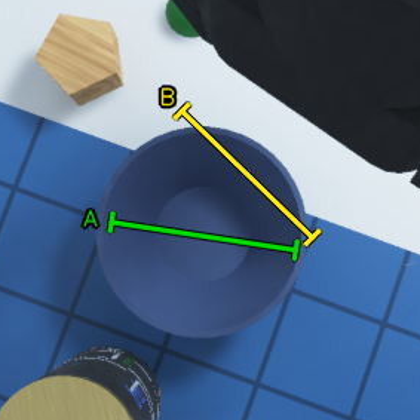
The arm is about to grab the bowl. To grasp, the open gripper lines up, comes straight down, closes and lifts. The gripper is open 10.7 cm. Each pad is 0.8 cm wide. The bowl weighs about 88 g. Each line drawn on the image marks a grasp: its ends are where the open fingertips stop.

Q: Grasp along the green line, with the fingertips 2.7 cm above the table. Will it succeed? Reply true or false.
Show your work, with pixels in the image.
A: Open fingertips: (111, 222) and (295, 250)
Way in: a finger hits the bowl at (299, 244).
Answer: false
